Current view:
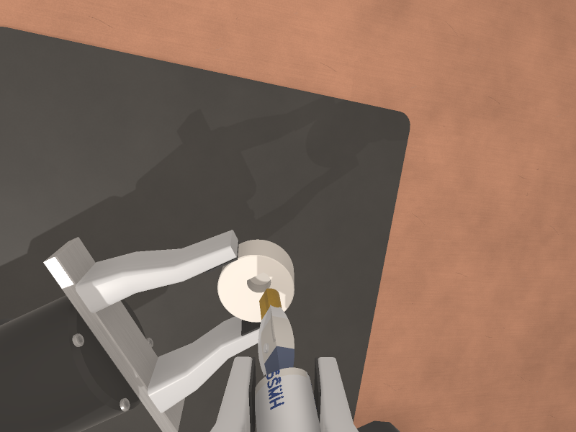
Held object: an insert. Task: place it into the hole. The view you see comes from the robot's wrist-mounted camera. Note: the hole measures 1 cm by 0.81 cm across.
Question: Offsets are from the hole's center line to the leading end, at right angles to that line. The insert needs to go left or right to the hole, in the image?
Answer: Left
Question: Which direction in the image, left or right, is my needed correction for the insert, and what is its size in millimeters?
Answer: Left, 4 mm
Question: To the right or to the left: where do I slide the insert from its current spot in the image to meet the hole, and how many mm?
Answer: To the left, 4 mm
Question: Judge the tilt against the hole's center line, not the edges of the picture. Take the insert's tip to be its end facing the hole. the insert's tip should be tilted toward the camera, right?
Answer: no
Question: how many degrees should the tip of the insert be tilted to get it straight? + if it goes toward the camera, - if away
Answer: -16°
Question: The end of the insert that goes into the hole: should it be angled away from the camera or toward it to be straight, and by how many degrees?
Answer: Away from the camera, 16°
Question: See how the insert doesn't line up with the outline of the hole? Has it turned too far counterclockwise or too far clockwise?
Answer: counterclockwise
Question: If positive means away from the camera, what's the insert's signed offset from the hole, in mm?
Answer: +1 mm
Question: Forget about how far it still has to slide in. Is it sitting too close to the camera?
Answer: No
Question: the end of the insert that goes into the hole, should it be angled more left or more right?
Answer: right
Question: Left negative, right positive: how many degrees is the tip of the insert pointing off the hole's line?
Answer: -11°
